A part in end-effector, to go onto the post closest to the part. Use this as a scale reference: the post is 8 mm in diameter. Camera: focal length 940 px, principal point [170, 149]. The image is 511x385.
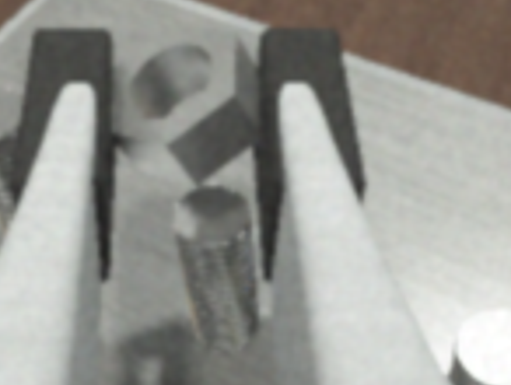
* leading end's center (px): [201, 125]
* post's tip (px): [211, 213]
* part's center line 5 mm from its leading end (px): [178, 93]
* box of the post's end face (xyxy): [172, 183, 249, 244]
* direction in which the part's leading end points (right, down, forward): [0.44, 0.56, 0.70]
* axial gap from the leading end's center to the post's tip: 9 mm
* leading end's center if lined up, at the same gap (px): [203, 156]
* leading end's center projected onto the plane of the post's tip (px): [208, 182]
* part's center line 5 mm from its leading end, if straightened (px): [196, 87]
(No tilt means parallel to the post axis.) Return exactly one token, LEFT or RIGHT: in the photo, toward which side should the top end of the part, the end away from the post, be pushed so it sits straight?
RIGHT
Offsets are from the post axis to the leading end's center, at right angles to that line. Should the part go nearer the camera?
Yes
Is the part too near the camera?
No
